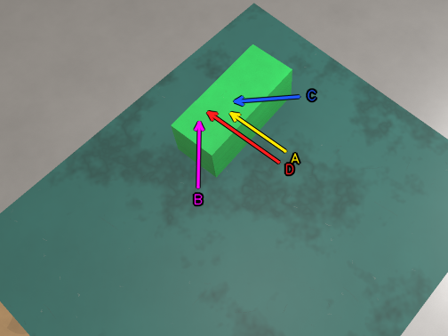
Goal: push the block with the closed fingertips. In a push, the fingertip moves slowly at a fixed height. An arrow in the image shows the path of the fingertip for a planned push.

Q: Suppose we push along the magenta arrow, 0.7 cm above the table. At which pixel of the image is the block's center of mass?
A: (234, 109)

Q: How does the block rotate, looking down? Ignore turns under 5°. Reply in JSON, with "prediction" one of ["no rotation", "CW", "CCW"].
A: {"prediction": "CW"}
